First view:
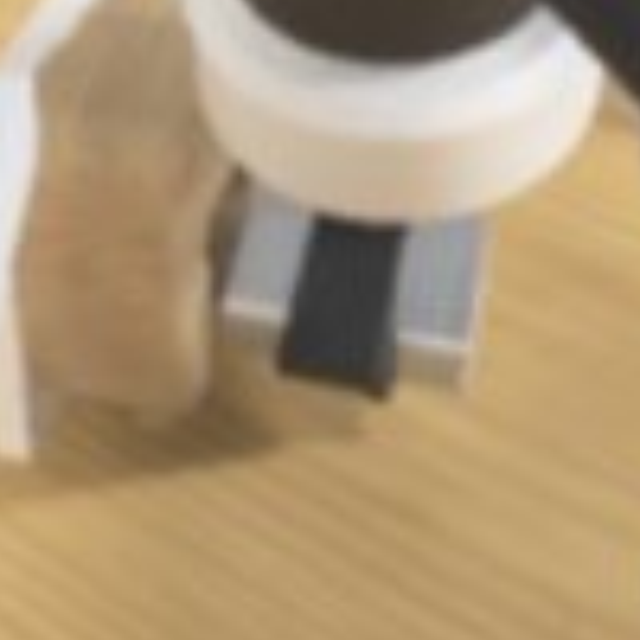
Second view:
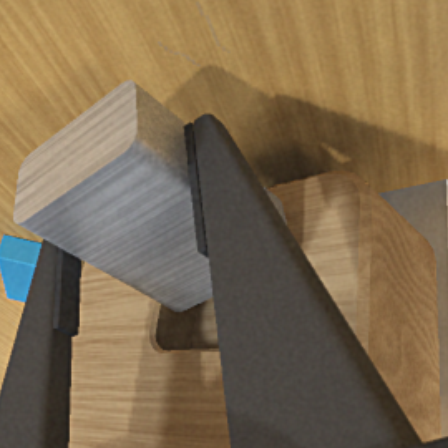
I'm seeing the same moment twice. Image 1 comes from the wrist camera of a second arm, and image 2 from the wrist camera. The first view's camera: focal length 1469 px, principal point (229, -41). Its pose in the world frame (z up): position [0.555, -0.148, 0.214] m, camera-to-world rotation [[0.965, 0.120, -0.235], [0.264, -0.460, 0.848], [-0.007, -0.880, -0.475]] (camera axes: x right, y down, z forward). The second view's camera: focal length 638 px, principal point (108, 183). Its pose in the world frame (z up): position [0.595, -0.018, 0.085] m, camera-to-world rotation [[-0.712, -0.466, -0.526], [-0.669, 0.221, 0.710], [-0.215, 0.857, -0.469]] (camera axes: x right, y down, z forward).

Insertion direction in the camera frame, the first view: [-0.96, -0.12, 0.24]
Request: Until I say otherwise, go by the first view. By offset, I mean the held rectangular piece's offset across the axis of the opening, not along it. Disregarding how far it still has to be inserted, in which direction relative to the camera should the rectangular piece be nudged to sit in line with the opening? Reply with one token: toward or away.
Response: toward
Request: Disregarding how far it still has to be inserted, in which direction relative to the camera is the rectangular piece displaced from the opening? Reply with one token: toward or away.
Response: away
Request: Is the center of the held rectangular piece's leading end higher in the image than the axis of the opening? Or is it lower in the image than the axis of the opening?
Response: Lower
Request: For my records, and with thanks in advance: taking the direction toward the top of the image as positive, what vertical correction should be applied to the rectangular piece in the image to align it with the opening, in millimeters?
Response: +8.8 mm
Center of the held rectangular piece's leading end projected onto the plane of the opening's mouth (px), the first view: (228, 258)
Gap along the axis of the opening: 3.6 mm
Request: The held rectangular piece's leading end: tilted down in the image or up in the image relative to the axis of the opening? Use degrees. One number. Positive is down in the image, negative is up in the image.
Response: 0
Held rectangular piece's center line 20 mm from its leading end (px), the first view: (349, 280)
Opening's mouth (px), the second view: (215, 300)
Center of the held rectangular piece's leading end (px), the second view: (224, 255)
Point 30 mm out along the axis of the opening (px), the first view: (388, 238)
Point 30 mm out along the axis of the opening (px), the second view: (117, 241)
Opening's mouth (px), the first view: (233, 212)
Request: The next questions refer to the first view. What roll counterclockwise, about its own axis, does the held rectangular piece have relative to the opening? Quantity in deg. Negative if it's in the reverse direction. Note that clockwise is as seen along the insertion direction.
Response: 18
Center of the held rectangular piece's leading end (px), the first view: (247, 262)
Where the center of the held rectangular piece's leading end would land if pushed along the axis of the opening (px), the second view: (234, 261)
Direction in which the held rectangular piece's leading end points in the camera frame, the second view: [0.71, 0.47, 0.53]
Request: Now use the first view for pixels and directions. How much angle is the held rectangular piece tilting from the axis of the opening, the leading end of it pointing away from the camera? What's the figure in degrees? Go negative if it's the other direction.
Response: 0
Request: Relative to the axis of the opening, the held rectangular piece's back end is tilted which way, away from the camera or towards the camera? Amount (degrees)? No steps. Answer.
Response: 0°
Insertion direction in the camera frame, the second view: [0.71, 0.47, 0.53]
